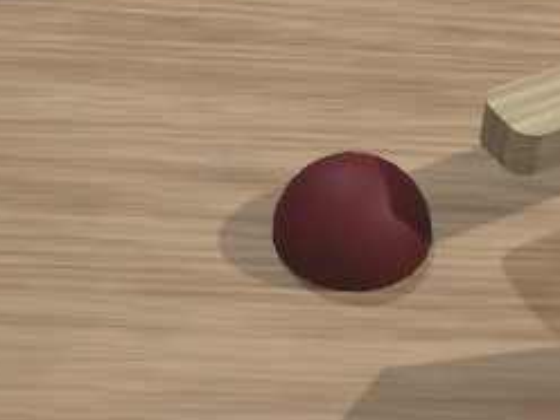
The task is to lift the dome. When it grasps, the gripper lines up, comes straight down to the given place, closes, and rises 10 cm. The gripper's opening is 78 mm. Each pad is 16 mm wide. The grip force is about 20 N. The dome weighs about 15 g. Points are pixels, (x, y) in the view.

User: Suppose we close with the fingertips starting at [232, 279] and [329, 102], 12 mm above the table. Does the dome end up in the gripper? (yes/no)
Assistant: no
